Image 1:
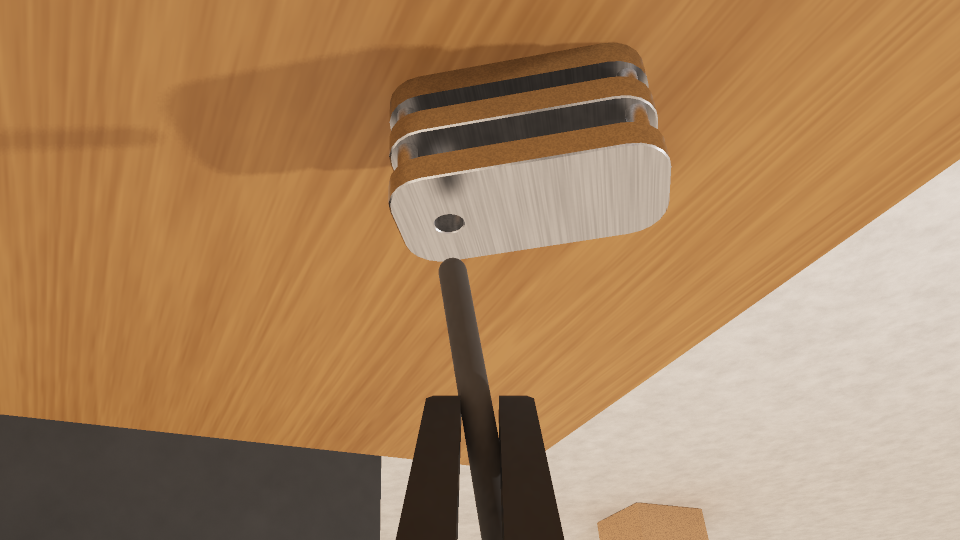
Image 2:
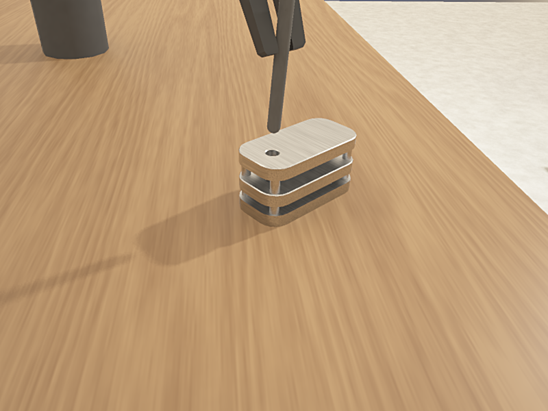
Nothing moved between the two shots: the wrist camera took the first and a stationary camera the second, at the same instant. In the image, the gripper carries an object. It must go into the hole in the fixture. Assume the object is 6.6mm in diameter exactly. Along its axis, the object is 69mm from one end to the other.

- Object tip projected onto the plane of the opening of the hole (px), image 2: (272, 152)
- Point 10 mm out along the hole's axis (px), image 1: (450, 257)
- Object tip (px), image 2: (273, 132)
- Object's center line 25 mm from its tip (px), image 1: (467, 352)
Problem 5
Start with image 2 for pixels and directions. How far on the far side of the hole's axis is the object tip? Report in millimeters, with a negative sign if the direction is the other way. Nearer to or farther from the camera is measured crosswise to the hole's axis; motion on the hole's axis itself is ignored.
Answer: 0
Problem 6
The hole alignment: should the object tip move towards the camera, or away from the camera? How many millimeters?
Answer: 0 mm
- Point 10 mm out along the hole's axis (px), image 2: (272, 134)
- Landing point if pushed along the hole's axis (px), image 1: (449, 224)
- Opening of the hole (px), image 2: (272, 152)
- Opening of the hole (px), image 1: (449, 224)
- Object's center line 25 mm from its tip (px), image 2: (278, 81)
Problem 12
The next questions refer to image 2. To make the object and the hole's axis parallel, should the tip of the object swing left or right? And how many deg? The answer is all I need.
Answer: 4 degrees right
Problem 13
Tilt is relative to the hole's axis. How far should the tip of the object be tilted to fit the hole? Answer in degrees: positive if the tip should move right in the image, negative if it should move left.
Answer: +4°
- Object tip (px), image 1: (450, 260)
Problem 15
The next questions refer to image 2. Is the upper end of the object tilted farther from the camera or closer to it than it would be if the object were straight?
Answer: farther
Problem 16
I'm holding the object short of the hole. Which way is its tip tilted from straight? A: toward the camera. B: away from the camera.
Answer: A
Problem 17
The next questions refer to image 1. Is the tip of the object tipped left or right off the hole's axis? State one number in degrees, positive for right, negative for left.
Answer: -6
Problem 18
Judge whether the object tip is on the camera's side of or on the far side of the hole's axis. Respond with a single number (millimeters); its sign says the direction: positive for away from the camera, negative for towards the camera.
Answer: 0
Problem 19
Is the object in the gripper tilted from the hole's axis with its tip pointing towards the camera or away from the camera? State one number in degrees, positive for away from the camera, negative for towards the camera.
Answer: 1
